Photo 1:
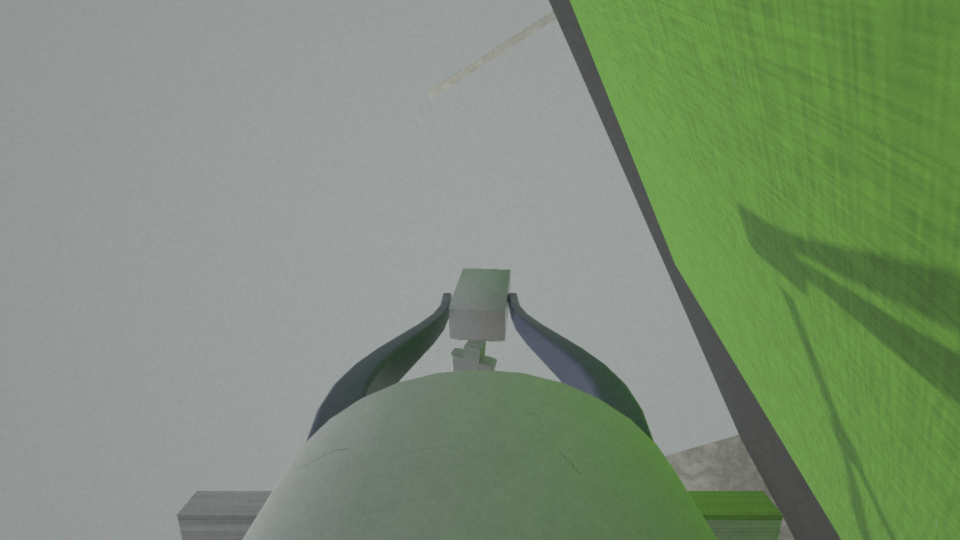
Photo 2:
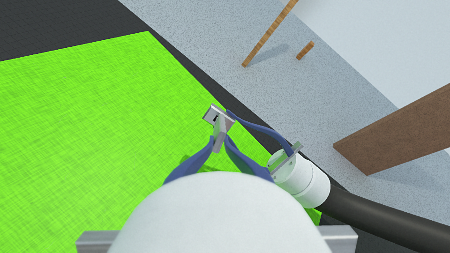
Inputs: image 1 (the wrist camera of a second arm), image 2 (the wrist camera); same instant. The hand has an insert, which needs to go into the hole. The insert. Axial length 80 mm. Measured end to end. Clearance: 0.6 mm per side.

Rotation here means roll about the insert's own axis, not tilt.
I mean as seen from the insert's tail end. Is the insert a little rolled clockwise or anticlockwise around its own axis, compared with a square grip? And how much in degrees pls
clockwise, 22°
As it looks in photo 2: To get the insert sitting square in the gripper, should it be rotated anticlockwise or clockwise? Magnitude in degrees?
anticlockwise, 22°
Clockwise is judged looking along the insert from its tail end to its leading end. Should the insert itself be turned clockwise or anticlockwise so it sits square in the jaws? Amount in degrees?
anticlockwise, 22°
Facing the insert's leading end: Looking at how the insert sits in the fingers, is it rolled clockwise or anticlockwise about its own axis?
anticlockwise
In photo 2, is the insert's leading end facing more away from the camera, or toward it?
away
